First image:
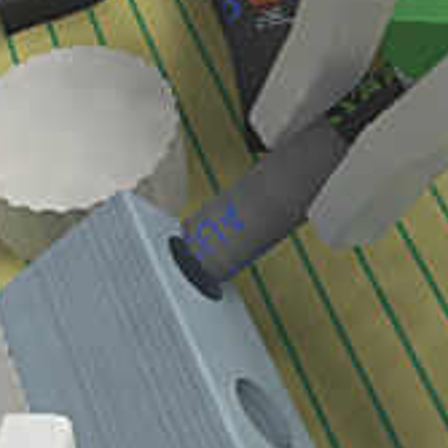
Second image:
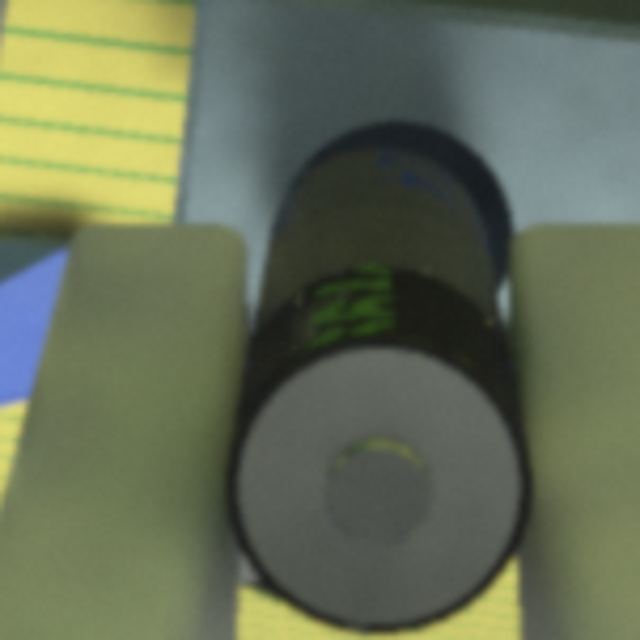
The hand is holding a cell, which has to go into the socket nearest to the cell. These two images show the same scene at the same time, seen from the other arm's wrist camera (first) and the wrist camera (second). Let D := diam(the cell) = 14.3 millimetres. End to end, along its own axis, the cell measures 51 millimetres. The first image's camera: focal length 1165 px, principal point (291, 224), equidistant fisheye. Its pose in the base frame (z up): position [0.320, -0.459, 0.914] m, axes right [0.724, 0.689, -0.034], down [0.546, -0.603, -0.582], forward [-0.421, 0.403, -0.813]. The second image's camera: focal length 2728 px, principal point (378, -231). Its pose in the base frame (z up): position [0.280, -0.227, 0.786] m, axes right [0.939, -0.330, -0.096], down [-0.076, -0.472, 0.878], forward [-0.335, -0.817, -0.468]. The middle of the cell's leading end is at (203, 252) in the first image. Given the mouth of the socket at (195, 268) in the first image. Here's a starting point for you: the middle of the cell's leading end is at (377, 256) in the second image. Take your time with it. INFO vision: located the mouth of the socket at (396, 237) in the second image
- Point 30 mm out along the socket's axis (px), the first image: (316, 173)
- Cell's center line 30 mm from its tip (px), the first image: (327, 157)
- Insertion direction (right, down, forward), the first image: [-0.77, 0.60, 0.24]
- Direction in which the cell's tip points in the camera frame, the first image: [-0.78, 0.59, 0.22]
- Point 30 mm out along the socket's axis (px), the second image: (400, 360)
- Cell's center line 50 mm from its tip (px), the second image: (379, 486)
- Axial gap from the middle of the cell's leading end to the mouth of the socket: 3 mm
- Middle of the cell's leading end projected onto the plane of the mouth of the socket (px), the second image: (377, 245)
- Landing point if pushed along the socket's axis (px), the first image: (191, 262)
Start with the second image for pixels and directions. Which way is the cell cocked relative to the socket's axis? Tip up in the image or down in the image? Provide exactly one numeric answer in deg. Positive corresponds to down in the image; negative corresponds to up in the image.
1
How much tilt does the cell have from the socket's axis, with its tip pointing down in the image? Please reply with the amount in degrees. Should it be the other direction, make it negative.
1
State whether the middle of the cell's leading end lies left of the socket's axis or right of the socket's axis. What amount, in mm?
Left, 1 mm
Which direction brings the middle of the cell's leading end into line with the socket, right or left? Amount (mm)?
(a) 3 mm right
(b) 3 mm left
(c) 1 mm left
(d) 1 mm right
d
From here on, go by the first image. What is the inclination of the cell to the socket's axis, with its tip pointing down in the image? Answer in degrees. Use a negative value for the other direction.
-1
